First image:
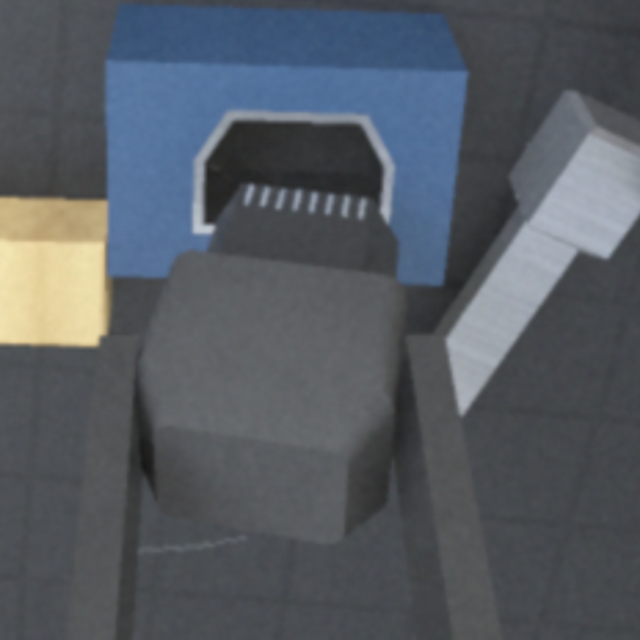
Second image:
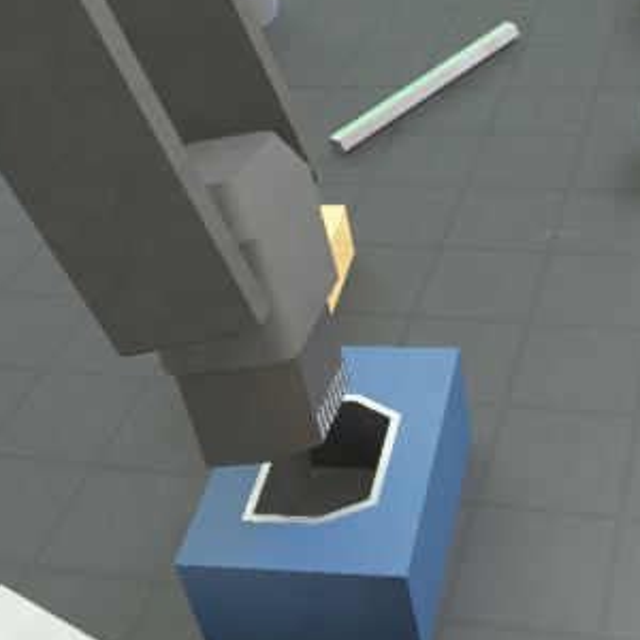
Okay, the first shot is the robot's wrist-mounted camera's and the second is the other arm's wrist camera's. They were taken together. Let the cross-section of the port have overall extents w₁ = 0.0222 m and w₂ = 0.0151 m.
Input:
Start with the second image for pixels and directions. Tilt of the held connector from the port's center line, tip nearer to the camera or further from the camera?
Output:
Nearer

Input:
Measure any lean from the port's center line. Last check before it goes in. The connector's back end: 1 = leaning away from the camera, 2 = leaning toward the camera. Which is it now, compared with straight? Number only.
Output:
1

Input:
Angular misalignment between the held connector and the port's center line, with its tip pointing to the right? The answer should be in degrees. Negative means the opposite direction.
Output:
1

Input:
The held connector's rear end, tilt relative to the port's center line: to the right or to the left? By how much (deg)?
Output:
1 deg left

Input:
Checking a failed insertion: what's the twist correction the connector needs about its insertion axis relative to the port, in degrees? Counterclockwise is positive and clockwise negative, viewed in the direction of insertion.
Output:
-2°

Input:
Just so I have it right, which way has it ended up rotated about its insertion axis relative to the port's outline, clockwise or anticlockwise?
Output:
Anticlockwise

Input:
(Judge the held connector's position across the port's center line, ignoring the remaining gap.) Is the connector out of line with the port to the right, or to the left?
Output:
left

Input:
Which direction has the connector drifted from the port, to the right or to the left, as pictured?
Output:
It has drifted to the left.
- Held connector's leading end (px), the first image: (306, 239)
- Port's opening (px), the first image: (293, 175)
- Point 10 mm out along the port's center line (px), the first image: (298, 219)
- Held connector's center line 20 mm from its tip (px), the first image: (278, 361)
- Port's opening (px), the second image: (327, 455)
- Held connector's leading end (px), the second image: (285, 418)
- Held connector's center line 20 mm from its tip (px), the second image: (243, 282)
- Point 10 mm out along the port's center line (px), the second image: (313, 401)
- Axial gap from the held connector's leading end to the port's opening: 8 mm
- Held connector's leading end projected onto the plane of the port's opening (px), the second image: (297, 461)
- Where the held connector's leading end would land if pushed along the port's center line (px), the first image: (302, 203)

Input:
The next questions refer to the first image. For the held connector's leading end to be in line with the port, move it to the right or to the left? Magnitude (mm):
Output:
1 mm left
